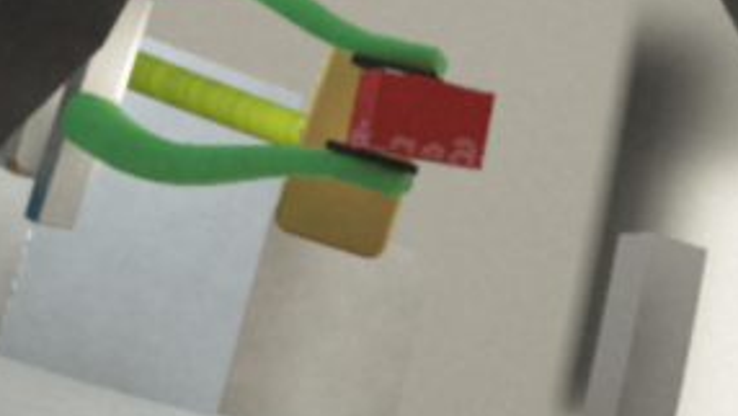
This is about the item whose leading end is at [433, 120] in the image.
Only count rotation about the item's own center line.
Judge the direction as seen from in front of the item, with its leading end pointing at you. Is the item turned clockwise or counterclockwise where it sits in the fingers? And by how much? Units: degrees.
Counterclockwise, 5.5°
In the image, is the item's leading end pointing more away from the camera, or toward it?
Toward
